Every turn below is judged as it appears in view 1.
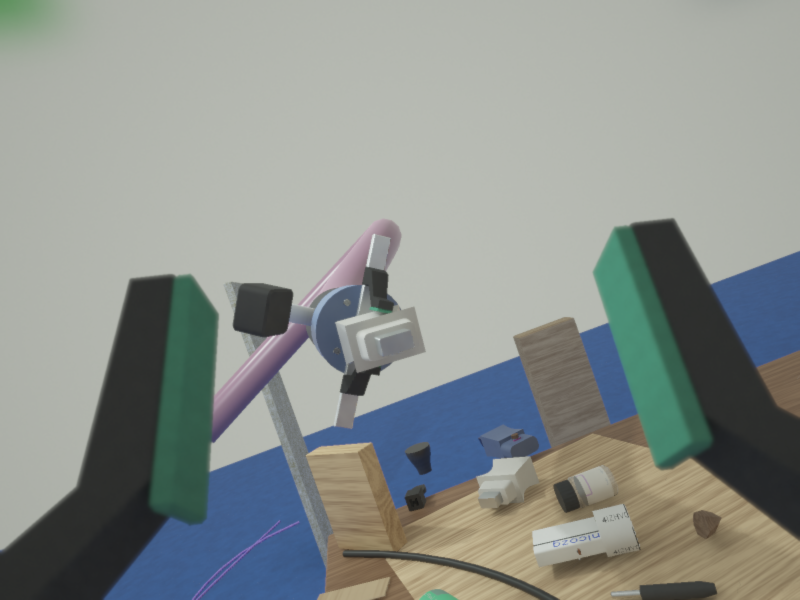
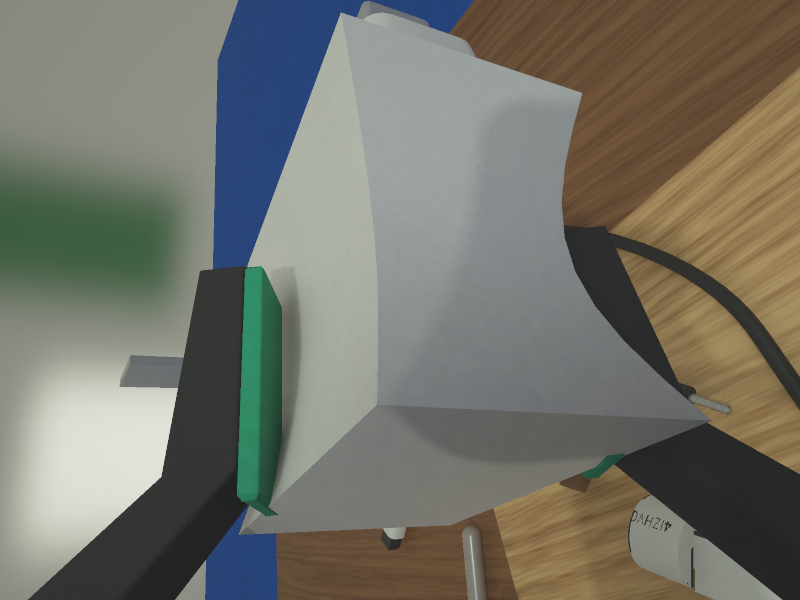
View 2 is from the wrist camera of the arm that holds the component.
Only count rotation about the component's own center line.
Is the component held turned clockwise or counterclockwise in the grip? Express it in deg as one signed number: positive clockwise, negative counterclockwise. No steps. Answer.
-26

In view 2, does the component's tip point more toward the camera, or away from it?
away
